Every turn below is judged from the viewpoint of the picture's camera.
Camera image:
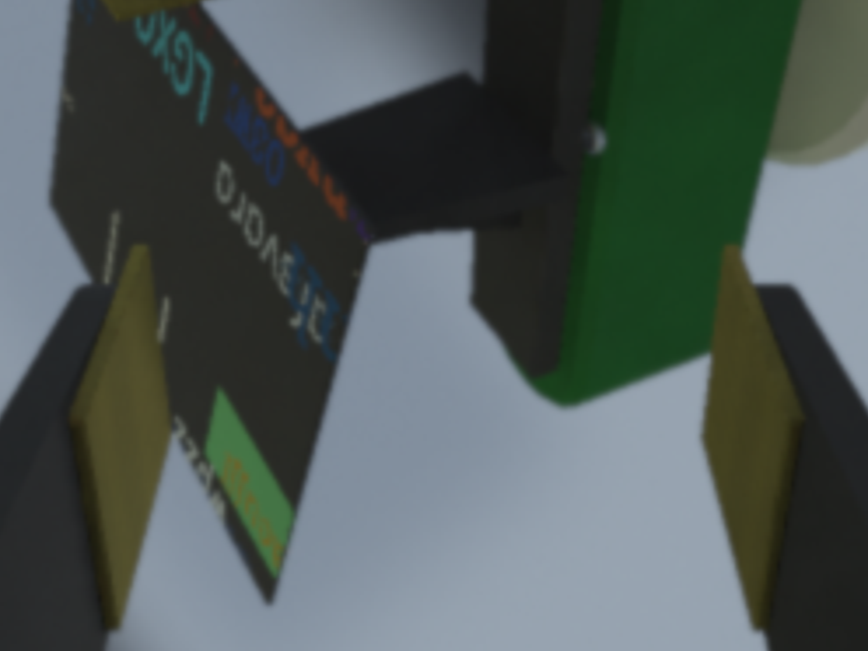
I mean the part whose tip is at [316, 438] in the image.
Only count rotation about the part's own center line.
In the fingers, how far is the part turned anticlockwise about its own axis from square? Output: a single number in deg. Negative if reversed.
-15
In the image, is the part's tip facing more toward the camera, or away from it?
toward
